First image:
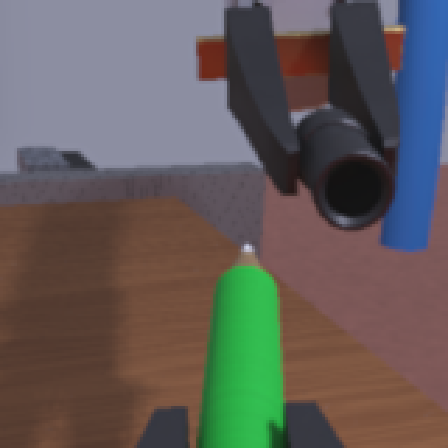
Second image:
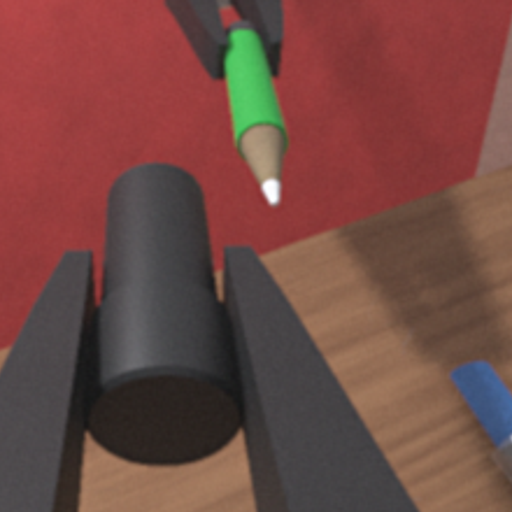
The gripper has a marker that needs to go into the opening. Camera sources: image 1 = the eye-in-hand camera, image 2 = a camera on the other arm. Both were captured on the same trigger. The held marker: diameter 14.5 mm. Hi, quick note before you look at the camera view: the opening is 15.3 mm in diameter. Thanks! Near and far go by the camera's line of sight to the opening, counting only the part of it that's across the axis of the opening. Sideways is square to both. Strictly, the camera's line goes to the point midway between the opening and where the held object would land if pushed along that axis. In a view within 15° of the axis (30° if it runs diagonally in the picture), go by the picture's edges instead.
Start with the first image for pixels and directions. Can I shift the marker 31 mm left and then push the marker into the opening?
Not yet. That move goes the wrong way. Swing the marker's rear end 3.6 deg right, pivoting on its leading end. Shift the marker 31 mm right. Then push it straight in.
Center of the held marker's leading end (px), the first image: (247, 247)
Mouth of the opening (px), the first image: (354, 192)
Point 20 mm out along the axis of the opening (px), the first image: (368, 215)
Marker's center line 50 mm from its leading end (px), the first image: (244, 339)
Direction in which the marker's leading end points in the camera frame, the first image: [0.07, -0.44, 0.89]
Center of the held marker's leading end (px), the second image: (274, 204)
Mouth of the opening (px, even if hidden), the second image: (155, 201)
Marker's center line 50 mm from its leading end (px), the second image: (255, 109)
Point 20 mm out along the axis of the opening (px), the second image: (153, 153)
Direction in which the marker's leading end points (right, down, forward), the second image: [-0.06, 0.53, -0.85]
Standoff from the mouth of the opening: 11 mm
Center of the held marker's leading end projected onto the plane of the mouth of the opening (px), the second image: (283, 232)
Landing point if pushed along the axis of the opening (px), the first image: (245, 233)

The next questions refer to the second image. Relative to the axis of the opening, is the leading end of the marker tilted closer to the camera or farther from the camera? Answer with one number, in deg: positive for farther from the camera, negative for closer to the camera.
-2.2
